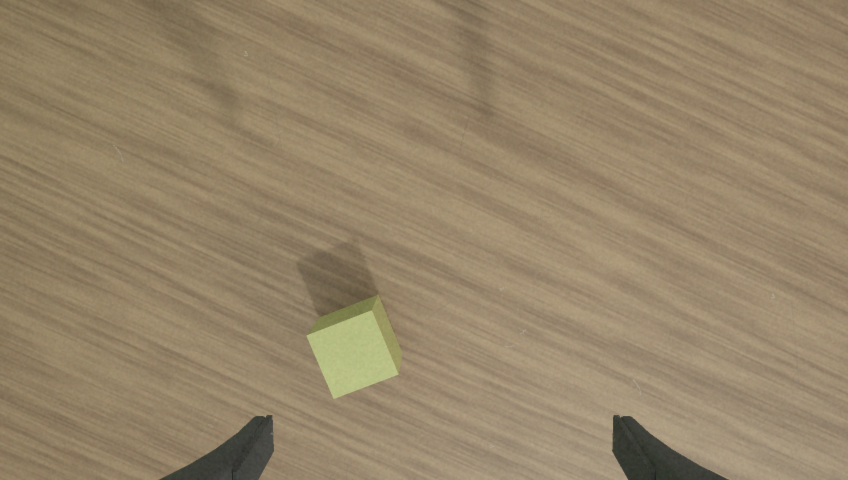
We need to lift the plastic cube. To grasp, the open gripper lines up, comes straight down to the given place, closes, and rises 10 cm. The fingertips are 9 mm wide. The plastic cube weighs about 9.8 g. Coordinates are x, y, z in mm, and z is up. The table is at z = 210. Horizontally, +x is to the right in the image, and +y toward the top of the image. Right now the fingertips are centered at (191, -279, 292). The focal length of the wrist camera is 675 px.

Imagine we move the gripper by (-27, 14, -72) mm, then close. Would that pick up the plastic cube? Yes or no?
No

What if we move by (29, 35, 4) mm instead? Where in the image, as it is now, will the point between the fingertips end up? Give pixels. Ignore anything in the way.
(578, 284)

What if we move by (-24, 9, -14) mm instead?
(341, 371)

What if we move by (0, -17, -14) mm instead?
(441, 473)
